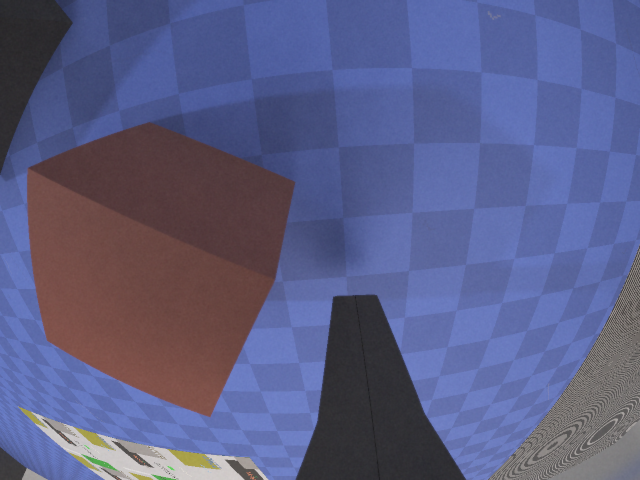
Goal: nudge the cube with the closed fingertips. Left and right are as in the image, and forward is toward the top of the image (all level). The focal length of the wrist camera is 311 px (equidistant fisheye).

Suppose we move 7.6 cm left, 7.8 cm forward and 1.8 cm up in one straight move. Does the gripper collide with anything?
Yes

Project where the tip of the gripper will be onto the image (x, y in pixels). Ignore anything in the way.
(40, 63)
